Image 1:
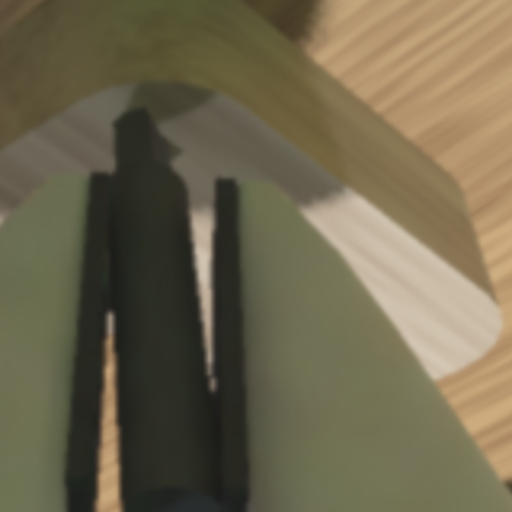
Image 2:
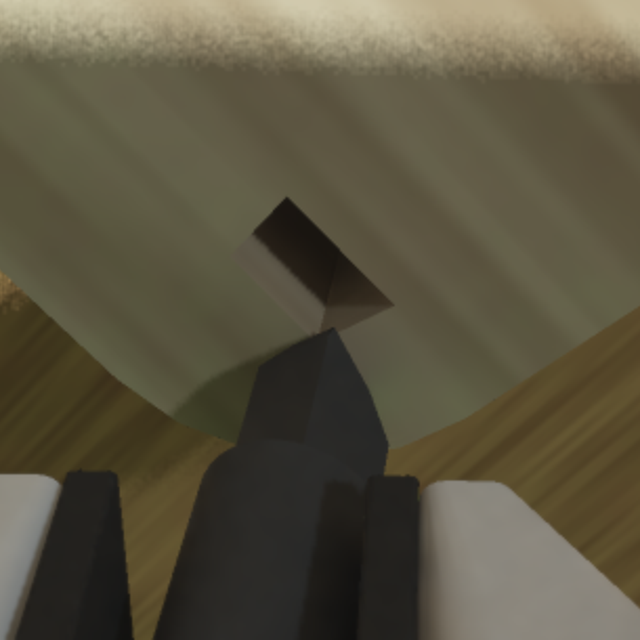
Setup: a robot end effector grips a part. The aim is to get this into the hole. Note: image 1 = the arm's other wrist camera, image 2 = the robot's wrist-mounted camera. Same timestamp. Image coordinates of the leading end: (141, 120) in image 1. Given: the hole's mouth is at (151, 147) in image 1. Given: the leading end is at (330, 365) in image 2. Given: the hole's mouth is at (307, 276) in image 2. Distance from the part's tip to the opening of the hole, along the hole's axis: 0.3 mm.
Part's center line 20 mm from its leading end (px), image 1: (155, 289)
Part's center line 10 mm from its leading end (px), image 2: (291, 533)
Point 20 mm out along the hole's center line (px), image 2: (213, 609)
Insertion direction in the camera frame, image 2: [0.08, -0.41, 0.91]
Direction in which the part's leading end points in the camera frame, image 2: [0.10, -0.49, 0.87]
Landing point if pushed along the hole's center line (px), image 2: (331, 361)
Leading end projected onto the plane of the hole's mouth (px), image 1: (141, 118)

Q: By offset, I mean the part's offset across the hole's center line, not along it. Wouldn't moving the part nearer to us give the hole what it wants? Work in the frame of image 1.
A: No

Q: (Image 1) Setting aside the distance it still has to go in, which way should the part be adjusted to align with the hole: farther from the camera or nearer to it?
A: Farther

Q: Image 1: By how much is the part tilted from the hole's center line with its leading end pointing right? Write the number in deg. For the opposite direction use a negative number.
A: -1

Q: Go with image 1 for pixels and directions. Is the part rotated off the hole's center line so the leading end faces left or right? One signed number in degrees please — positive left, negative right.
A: +1

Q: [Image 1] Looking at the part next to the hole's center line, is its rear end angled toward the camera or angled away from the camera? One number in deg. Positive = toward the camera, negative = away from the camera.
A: +5

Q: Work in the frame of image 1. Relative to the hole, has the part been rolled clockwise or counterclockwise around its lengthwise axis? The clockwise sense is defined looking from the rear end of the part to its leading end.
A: Clockwise

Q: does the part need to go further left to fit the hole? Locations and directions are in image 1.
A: no

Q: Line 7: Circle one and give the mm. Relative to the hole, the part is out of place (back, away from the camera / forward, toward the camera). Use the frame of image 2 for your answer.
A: Back, away from the camera, 4 mm

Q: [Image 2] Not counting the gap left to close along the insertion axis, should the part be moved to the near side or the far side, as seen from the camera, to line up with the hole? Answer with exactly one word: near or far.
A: near
